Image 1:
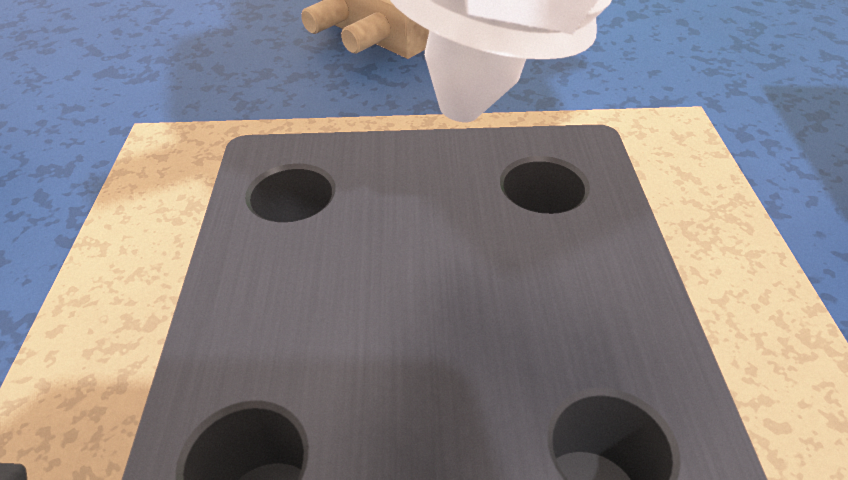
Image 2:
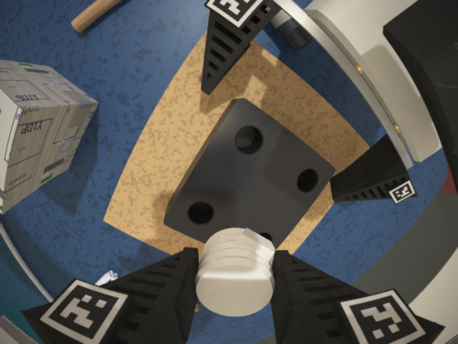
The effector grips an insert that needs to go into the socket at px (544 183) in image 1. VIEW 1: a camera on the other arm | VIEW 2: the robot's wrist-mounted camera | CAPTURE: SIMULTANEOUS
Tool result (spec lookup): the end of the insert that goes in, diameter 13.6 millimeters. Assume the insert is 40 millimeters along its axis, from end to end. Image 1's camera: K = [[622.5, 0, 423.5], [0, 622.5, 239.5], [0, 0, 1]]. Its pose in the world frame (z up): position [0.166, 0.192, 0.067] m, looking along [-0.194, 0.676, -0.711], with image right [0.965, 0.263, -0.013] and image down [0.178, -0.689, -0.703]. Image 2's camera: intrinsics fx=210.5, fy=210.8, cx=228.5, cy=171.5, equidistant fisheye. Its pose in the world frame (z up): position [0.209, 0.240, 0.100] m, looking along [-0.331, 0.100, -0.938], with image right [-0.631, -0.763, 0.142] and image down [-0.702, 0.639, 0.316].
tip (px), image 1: [458, 110]
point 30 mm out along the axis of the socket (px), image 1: [570, 22]
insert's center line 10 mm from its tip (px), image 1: [476, 49]
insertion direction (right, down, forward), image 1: [0.01, 0.70, 0.71]
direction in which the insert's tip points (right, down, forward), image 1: [-0.21, 0.70, 0.68]
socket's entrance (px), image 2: [200, 214]
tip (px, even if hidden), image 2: [236, 237]
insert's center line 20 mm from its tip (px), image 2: [235, 260]
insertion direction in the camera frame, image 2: [-0.14, -0.32, 0.94]
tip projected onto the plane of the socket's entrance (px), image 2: [230, 217]
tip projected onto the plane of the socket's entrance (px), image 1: [455, 211]
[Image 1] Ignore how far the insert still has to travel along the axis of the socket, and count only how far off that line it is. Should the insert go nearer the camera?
No
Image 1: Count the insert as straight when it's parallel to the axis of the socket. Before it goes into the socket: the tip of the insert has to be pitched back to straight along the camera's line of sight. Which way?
Away from the lens
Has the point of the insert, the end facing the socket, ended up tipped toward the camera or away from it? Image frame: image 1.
Toward the camera
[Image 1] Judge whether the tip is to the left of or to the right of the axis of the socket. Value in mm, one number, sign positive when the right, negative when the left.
-14.8
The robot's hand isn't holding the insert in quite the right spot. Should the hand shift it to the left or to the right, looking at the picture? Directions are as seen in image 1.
It should shift it to the right.
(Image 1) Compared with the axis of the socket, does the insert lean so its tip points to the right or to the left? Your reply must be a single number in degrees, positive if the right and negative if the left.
-12
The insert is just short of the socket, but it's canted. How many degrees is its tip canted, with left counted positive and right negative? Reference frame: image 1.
+12°
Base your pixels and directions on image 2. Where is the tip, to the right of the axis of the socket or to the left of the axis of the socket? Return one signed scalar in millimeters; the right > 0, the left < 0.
16.6
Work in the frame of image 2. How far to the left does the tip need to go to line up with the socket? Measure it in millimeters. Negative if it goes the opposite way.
16.6
